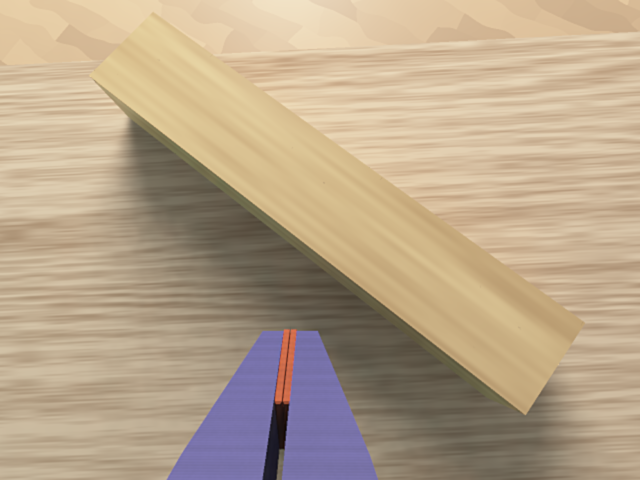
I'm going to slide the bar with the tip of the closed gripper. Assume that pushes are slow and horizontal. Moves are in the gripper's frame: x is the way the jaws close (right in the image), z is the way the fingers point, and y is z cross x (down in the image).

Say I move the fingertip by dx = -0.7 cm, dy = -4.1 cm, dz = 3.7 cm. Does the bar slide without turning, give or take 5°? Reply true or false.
false
